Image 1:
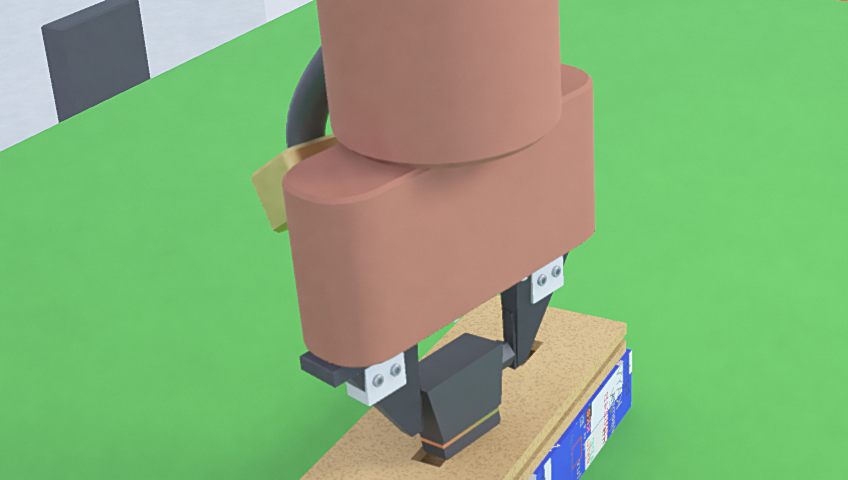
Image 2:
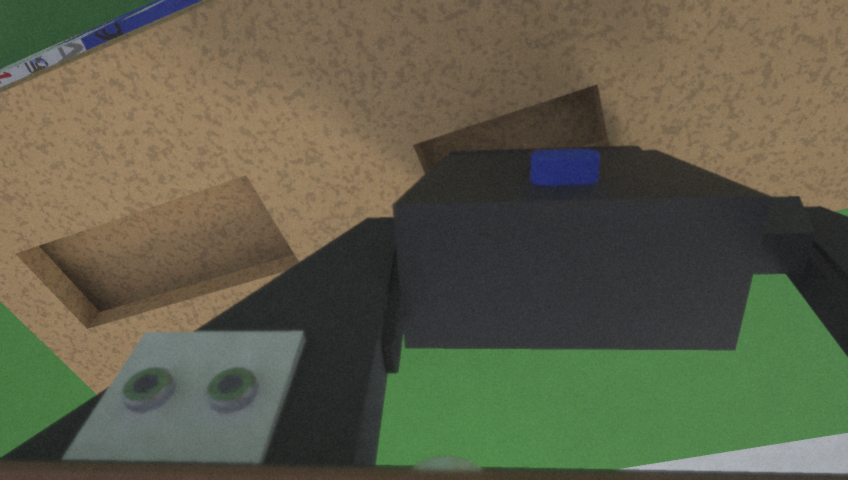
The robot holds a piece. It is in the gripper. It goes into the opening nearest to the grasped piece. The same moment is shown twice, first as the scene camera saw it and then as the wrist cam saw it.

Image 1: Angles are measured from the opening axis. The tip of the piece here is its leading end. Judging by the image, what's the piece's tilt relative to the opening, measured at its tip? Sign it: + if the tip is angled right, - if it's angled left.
8°
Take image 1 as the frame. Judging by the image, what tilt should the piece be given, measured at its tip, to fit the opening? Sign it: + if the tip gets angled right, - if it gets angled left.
-8°
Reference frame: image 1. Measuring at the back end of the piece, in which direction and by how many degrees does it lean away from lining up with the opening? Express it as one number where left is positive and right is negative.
+8°
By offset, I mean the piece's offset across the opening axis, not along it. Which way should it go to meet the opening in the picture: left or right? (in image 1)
Left
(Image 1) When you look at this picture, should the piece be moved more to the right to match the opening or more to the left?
left
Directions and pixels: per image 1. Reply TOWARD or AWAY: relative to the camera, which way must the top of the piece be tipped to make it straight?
TOWARD
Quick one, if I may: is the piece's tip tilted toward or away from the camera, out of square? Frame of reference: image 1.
Toward
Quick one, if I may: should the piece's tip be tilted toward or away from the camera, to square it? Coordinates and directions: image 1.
Away
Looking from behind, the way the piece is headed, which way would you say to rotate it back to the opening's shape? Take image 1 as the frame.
Counterclockwise.
